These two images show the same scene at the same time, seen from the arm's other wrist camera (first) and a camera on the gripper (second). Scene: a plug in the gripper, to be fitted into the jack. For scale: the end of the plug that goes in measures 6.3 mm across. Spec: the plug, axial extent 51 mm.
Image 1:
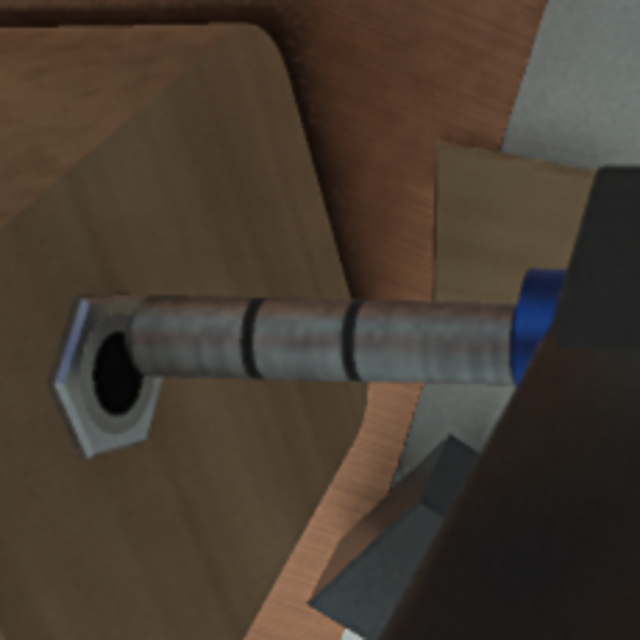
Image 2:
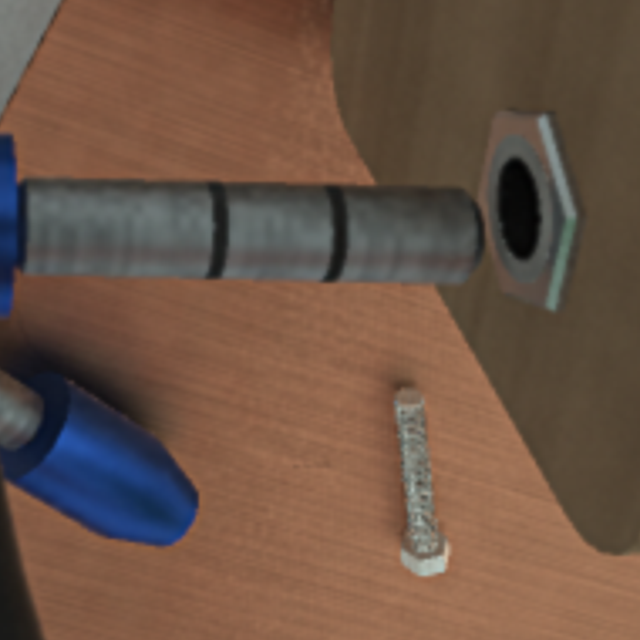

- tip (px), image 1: (140, 335)
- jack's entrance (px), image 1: (118, 373)
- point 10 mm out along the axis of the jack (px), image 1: (242, 374)
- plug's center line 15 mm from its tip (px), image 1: (335, 340)
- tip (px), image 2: (472, 236)
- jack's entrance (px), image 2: (518, 208)
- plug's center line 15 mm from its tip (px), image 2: (241, 230)
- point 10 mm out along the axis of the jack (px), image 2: (362, 220)
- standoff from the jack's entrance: 2.1 mm
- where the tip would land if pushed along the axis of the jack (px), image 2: (504, 233)
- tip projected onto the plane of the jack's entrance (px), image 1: (114, 335)
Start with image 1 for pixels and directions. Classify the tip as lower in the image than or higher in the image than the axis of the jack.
higher
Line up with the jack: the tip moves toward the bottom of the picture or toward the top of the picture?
down
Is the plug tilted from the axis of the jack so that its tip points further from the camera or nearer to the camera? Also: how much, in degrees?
5° nearer
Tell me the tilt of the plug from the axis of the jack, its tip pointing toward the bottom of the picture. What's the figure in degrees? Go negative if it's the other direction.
-1
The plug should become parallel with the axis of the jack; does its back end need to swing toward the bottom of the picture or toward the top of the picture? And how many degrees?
1° up
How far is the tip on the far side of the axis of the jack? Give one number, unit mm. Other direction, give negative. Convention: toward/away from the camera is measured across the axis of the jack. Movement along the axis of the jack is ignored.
-0.7
